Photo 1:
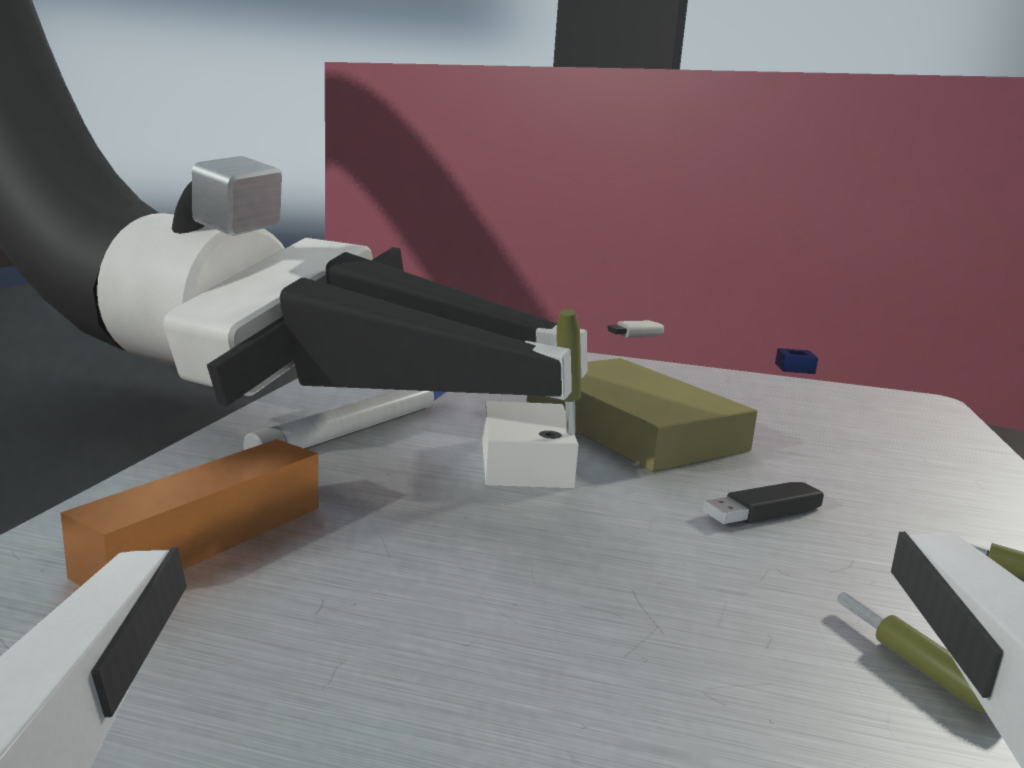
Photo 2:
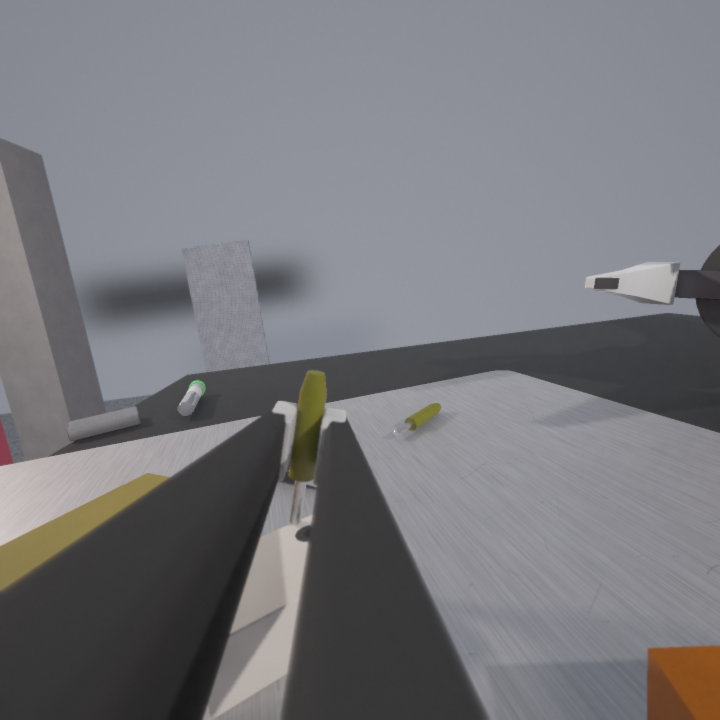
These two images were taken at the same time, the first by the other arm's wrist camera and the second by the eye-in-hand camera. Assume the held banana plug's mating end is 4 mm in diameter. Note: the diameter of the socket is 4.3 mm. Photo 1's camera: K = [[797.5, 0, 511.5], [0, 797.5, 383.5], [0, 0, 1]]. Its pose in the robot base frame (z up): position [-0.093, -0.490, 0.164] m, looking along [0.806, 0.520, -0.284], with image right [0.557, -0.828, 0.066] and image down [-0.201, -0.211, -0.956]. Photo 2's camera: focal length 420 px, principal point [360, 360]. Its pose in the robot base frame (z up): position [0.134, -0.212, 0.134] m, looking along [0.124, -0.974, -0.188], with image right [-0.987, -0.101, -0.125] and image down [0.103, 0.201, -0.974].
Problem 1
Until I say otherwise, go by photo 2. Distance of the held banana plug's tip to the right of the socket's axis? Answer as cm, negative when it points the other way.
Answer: -0.42
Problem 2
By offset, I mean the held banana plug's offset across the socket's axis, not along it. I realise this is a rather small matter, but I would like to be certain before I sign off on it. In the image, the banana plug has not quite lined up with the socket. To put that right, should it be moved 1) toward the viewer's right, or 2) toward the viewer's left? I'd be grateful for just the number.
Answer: 1
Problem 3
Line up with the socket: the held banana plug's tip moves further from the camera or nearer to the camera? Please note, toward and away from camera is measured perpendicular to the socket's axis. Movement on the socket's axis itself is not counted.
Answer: Nearer
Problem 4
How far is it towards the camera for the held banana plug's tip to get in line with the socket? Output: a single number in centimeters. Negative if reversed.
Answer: 0.78
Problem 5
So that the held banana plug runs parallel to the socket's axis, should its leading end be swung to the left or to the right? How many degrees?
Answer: Right, 16°
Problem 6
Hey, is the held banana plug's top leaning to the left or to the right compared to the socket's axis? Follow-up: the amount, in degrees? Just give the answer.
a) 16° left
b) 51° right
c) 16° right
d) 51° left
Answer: c
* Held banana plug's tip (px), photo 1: [571, 432]
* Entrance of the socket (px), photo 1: [550, 434]
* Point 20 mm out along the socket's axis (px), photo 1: [554, 388]
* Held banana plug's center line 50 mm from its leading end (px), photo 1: [567, 324]
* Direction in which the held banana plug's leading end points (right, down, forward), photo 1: [0.06, 0.86, 0.51]
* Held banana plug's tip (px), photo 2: [295, 522]
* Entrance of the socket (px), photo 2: [309, 533]
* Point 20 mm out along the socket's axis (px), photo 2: [300, 478]
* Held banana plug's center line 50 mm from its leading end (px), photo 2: [314, 387]
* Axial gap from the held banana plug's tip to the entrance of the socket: 0.05 cm
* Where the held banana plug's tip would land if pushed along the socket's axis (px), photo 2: [295, 523]
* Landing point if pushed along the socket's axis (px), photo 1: [570, 434]
